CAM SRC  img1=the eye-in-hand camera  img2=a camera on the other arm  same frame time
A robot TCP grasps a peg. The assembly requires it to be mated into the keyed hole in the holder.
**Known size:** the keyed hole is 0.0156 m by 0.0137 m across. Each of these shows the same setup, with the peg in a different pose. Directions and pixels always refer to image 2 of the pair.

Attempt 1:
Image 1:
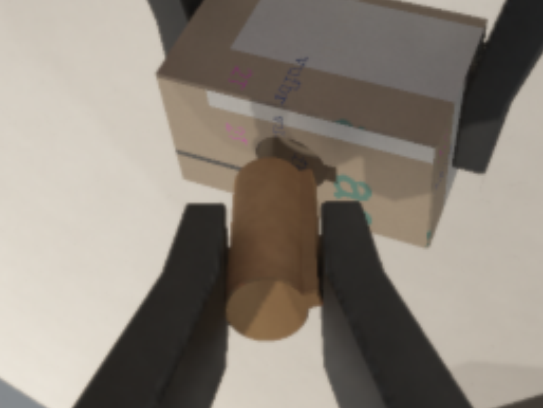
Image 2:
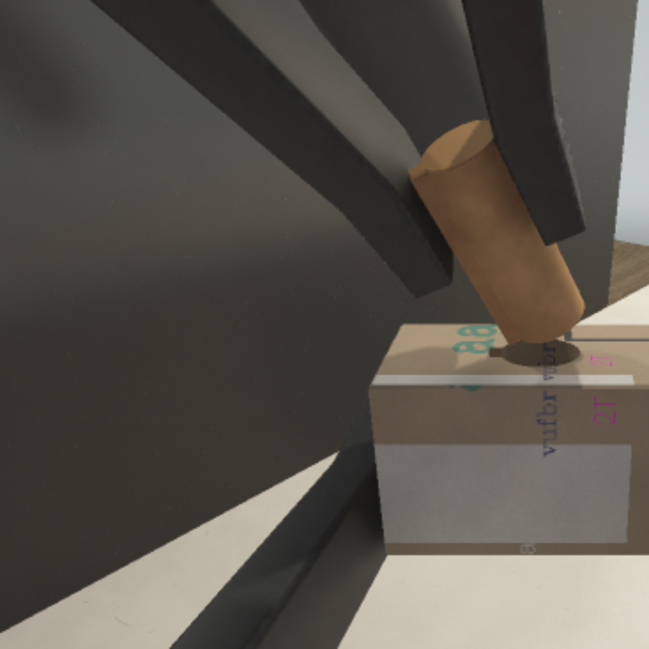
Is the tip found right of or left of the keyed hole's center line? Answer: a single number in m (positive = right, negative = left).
+0.002
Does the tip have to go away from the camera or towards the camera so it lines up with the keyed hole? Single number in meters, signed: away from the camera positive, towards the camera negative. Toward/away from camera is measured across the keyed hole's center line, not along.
0.000
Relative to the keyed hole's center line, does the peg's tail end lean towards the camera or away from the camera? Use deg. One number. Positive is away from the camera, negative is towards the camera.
-20.6
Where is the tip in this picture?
[550, 318]

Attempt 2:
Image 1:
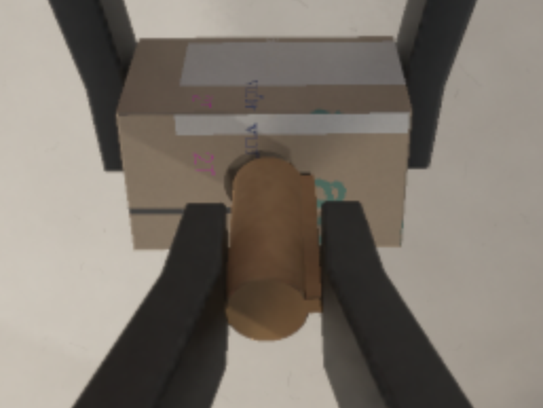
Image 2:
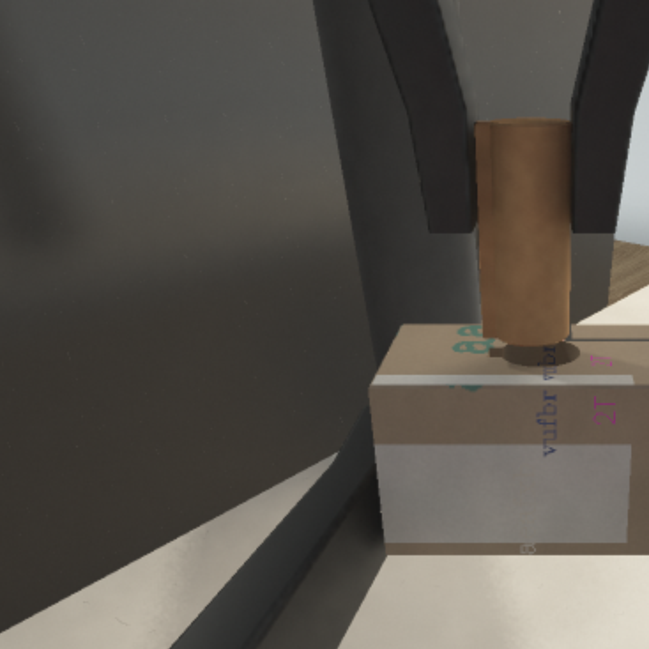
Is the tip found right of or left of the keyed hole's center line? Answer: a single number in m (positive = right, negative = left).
-0.001
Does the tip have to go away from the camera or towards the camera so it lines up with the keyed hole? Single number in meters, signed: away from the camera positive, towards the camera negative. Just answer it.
+0.002
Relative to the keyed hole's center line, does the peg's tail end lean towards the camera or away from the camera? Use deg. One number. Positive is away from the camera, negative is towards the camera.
0.0
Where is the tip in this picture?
[531, 334]

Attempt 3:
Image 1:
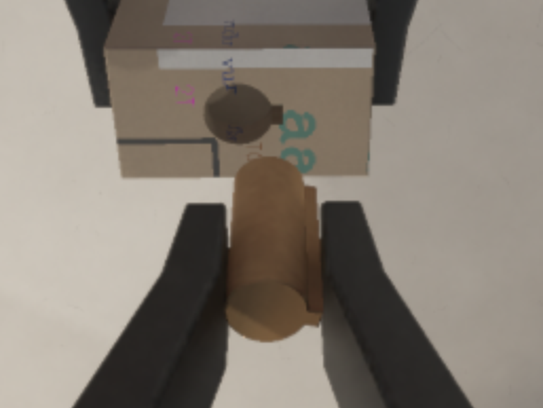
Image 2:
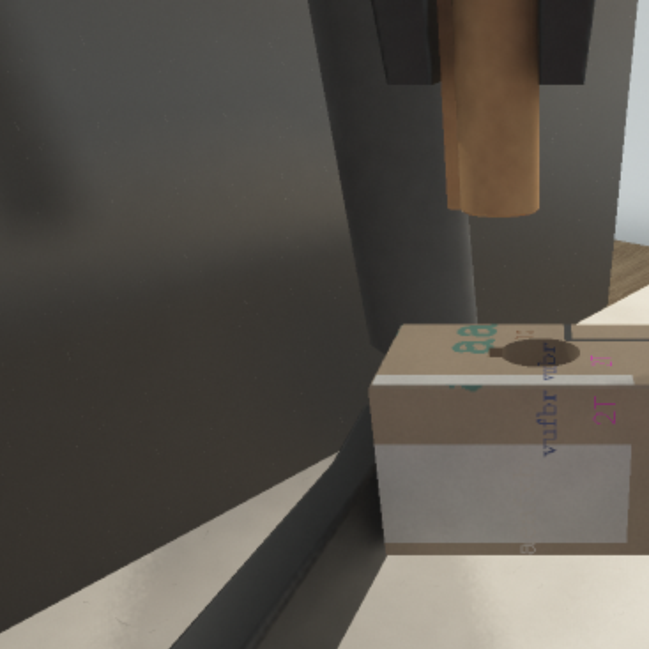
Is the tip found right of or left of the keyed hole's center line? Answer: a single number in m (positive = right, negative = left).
-0.006
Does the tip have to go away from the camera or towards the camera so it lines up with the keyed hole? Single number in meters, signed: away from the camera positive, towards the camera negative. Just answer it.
-0.001
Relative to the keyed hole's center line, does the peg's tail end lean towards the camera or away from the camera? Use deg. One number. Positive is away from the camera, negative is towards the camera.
0.0
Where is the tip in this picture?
[500, 210]

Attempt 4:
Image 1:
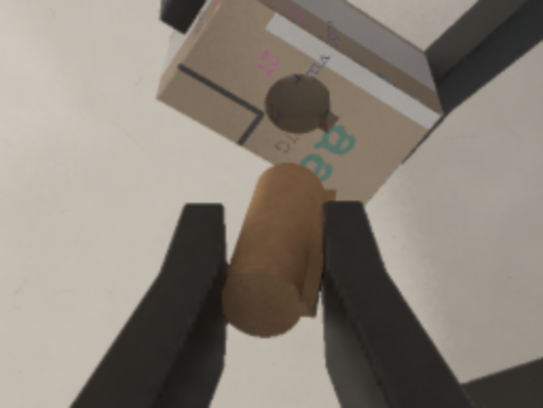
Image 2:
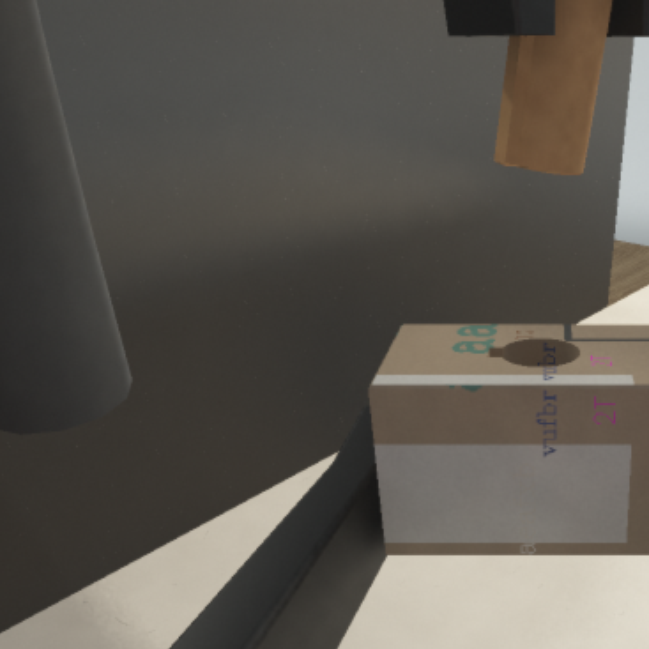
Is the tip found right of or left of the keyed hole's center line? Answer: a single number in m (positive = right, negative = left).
+0.001
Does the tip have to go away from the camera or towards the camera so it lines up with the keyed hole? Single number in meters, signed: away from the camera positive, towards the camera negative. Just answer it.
-0.002
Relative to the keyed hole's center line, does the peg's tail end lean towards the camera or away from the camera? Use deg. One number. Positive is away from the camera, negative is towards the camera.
+1.3
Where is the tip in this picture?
[543, 167]
